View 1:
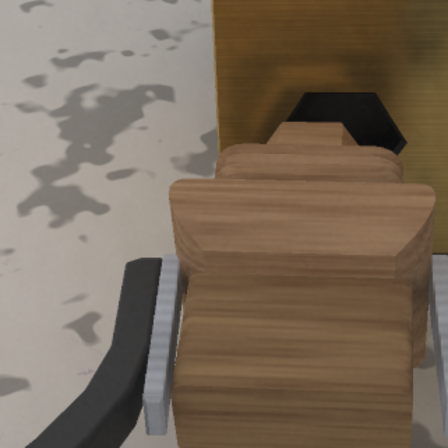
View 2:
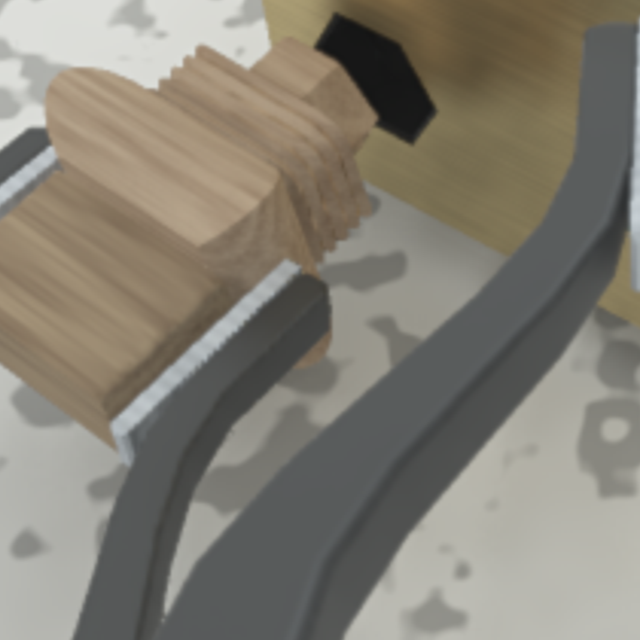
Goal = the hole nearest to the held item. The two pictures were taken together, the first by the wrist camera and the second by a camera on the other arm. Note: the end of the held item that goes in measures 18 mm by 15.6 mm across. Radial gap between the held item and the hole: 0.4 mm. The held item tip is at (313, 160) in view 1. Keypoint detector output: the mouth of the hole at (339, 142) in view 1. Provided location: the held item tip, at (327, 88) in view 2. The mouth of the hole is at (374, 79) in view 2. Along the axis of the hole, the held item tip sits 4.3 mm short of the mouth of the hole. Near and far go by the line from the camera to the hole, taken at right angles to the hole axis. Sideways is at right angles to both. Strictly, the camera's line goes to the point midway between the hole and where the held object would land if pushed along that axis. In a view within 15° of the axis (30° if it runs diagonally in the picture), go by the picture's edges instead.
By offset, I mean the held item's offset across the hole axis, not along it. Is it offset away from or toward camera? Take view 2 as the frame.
Away
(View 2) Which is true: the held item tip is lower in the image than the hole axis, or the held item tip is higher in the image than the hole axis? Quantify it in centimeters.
higher, 0.30 cm
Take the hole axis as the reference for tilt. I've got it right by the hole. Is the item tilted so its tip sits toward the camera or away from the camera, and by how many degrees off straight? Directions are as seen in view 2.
Tip toward the camera, 8°
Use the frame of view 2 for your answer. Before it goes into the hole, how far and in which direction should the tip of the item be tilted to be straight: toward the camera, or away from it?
8° away from the camera
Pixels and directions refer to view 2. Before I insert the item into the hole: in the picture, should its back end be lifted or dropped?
Lifted
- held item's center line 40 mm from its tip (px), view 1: (296, 370)
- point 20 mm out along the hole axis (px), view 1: (342, 222)
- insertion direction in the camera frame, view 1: [0.02, -0.59, 0.81]
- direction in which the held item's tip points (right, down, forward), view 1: [0.08, -0.69, 0.72]
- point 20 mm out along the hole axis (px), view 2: (265, 177)
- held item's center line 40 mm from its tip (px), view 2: (88, 315)
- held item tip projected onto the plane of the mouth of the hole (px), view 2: (350, 69)
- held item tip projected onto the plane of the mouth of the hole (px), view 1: (312, 144)
